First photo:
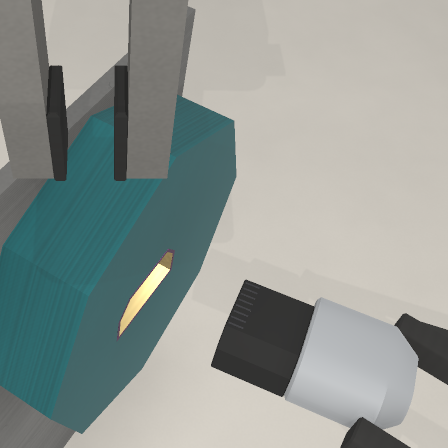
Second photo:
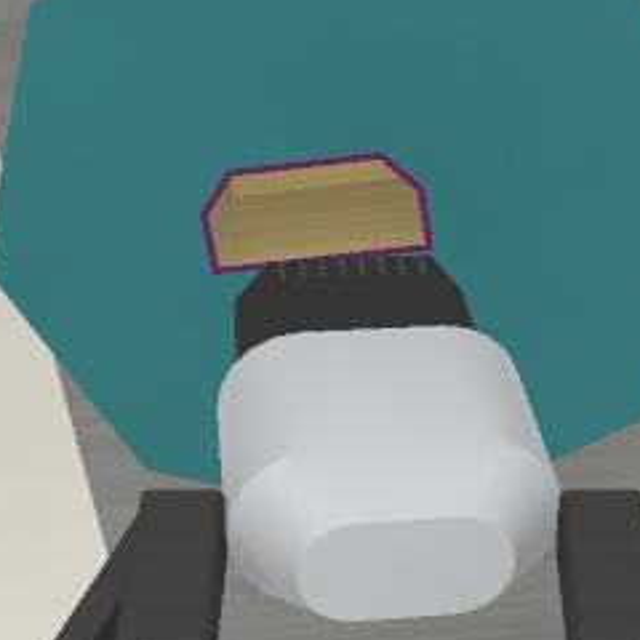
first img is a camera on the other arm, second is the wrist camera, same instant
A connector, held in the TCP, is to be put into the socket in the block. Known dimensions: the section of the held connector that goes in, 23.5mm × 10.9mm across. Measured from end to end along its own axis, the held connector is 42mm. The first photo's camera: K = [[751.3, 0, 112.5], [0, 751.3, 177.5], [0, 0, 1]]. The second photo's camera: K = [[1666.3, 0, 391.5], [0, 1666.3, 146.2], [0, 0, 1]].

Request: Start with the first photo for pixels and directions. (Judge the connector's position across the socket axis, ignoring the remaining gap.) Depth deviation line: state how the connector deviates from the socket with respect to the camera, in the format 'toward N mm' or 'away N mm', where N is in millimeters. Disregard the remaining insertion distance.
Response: away 3 mm

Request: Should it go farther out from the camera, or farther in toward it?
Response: Farther in toward the camera, 3 mm.

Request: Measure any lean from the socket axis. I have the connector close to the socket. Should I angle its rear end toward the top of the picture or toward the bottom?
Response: Bottom

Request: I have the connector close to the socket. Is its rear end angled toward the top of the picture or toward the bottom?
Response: Top

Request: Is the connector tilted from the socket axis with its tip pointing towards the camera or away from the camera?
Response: towards

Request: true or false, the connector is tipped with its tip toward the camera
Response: true

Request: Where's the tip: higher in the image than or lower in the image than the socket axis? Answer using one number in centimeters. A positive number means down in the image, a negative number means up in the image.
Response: -0.4

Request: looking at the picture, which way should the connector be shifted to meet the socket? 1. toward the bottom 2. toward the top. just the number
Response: 1

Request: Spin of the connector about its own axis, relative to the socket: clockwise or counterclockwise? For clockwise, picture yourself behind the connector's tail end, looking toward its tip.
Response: clockwise
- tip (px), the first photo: [230, 316]
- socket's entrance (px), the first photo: [147, 288]
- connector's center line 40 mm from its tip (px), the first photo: [398, 385]
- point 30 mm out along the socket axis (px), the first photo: [258, 351]
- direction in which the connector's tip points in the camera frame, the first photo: [-0.91, -0.34, 0.25]
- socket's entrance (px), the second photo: [313, 212]
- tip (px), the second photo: [348, 303]
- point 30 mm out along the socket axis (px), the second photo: [297, 359]
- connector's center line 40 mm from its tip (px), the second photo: [402, 553]
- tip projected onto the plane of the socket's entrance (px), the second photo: [355, 208]
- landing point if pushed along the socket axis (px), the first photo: [157, 275]
